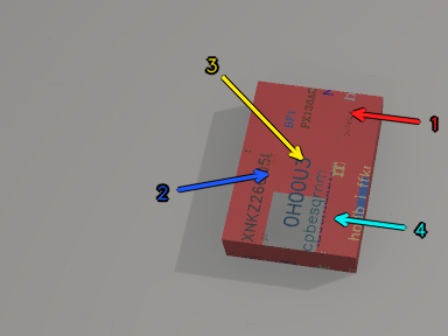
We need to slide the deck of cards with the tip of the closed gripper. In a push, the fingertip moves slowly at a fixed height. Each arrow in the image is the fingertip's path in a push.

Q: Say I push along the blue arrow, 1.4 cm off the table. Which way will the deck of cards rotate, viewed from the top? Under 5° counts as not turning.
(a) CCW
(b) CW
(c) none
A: c
